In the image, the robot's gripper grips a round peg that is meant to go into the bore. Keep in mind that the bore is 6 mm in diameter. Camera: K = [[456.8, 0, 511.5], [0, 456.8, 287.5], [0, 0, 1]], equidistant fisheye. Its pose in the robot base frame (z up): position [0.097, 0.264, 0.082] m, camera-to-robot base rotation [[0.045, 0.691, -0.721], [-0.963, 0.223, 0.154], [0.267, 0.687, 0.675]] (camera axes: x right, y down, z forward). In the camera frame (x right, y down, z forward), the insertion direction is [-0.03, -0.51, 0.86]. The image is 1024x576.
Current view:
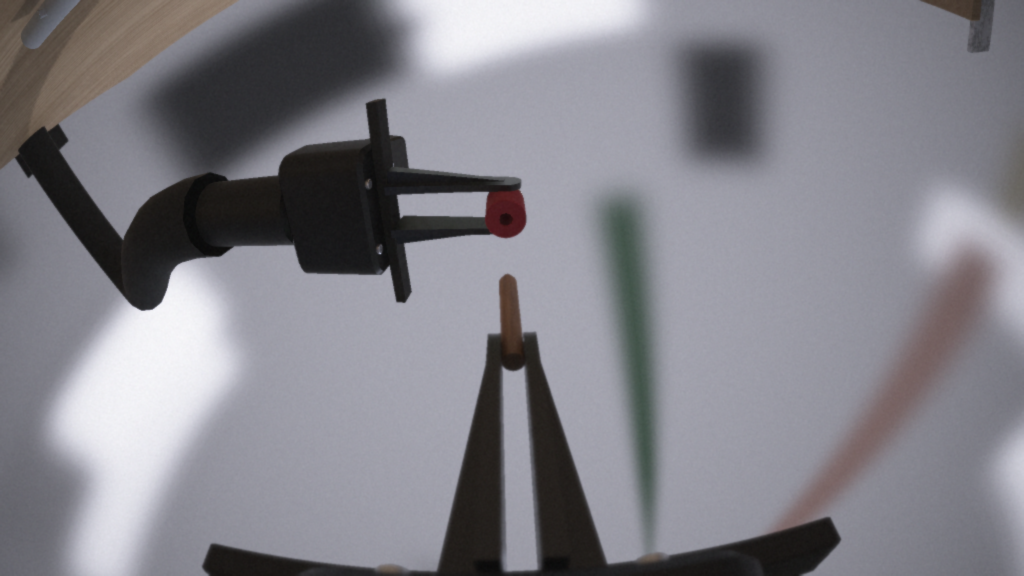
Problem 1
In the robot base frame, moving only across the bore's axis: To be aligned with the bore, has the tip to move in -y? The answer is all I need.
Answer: No

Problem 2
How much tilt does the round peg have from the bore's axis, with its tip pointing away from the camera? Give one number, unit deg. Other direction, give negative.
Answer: 1

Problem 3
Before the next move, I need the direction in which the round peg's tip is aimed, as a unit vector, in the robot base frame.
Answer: [-0.97, 0.06, 0.24]

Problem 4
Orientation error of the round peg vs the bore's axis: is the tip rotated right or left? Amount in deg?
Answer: 1° left

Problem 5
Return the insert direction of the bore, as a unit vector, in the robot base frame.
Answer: [-0.97, 0.04, 0.23]

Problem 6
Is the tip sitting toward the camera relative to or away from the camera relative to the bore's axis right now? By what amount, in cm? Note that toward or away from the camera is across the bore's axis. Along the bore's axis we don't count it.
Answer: 0.4 cm toward

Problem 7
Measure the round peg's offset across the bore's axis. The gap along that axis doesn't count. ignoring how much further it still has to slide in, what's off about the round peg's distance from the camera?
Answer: it's too close
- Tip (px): (507, 277)
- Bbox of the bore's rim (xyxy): [499, 213, 512, 225]
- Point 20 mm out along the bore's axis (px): (506, 238)
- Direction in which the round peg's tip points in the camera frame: [-0.04, -0.49, 0.87]
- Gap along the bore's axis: 6.0 cm
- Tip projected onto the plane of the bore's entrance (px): (505, 211)
